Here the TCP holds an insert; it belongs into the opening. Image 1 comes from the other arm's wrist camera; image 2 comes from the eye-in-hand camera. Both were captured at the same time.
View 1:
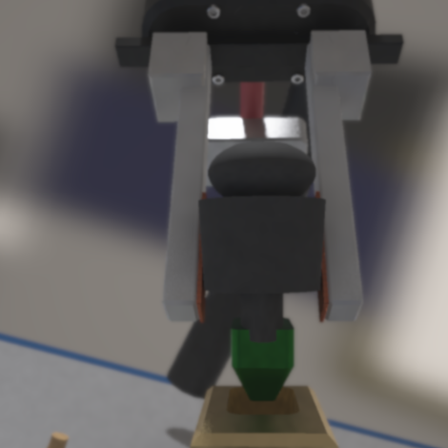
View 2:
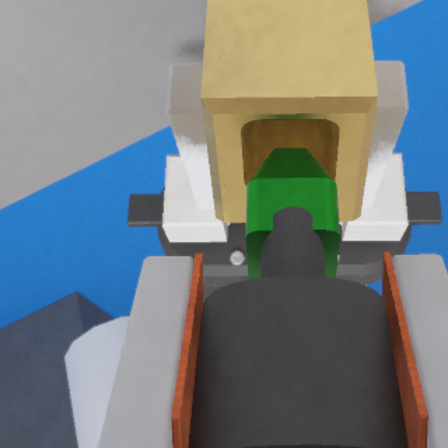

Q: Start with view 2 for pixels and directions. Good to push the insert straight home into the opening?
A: Yes. It's lined up and straight, so slide it straight in.
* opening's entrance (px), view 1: x=262, y=399
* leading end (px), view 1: x=262, y=395
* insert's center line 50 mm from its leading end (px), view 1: x=261, y=230
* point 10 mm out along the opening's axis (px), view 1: x=262, y=366
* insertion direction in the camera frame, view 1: [0.00, 1.00, 0.02]
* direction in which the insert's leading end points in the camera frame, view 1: [0.00, 1.00, 0.02]
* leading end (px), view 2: x=290, y=161
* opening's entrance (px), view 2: x=289, y=157
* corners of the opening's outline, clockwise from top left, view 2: x=239, y=119, x=340, y=118, x=334, y=190, x=244, y=191
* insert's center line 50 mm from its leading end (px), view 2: x=296, y=420
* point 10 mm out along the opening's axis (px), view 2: x=290, y=200
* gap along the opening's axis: 0.0011 m
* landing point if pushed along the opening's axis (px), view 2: x=289, y=157
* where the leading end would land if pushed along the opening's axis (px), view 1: x=262, y=399
